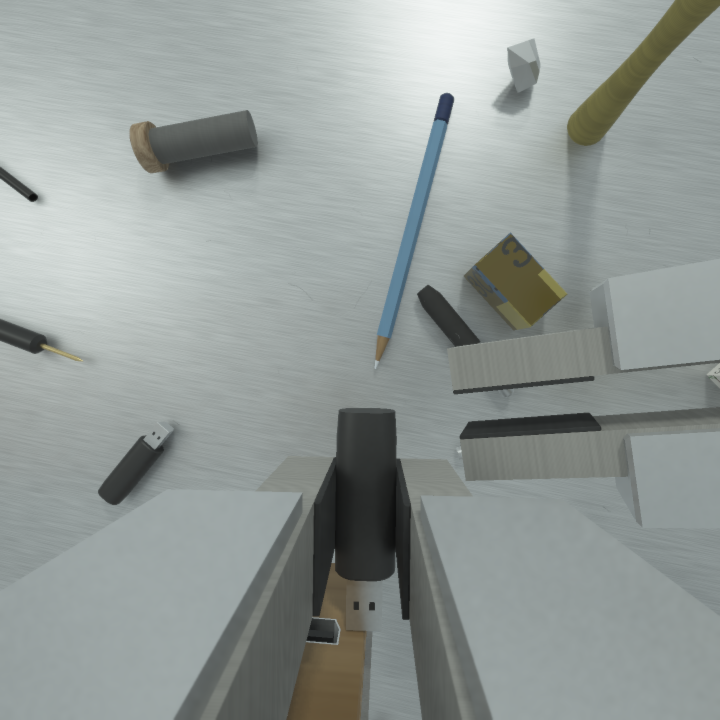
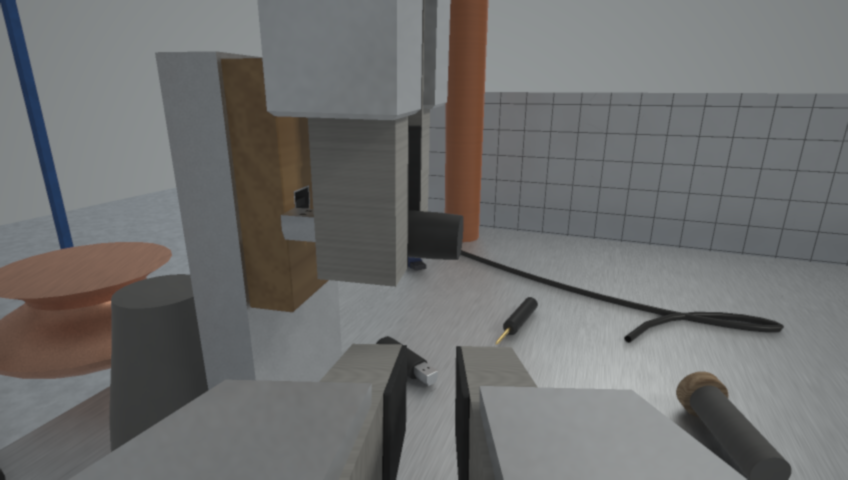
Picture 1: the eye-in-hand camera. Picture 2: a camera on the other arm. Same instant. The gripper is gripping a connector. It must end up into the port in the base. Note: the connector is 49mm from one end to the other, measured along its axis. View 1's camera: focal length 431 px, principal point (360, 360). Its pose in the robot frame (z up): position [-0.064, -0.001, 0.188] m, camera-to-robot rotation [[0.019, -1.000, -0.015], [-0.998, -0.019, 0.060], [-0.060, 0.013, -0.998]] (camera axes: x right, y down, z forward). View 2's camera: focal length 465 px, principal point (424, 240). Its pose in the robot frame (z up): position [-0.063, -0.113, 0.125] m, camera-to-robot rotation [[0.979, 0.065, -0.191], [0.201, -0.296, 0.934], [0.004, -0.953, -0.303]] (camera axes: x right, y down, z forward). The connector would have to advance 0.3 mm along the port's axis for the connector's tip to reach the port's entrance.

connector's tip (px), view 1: (364, 621)
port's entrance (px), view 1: (319, 630)
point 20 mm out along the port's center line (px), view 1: (323, 540)
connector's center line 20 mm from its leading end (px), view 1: (365, 534)
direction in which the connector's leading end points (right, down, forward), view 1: [-0.01, 1.00, 0.00]
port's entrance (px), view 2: (302, 202)
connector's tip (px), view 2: (287, 223)
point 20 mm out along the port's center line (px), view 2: (366, 206)
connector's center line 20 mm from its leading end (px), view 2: (356, 229)
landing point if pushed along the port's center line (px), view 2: (286, 223)
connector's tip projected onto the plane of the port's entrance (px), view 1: (364, 623)

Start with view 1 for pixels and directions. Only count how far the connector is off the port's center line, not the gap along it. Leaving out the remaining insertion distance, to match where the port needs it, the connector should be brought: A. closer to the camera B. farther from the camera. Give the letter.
A

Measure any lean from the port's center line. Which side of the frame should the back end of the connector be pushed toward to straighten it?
Right

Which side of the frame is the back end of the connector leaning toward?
Left
